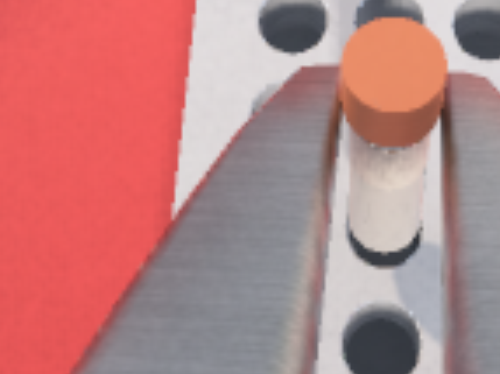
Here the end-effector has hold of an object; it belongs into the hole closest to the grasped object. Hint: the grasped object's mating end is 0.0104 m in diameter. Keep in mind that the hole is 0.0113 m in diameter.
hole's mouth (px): (385, 227)
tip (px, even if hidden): (384, 219)
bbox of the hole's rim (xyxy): [347, 188, 422, 266]
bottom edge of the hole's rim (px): (385, 267)
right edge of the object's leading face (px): (416, 219)
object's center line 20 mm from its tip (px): (388, 158)
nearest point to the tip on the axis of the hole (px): (385, 217)
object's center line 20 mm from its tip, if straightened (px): (386, 189)
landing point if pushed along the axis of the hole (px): (383, 229)
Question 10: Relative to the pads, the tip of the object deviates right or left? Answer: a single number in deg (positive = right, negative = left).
0
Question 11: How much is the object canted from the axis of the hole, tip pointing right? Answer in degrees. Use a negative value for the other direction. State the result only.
-1
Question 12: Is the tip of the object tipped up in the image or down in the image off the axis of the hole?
down
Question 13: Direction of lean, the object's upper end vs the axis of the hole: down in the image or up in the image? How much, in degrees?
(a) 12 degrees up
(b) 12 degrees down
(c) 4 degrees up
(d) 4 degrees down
a
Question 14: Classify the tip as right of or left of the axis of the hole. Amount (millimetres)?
left, 0.2 mm
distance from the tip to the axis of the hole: 0.4 mm
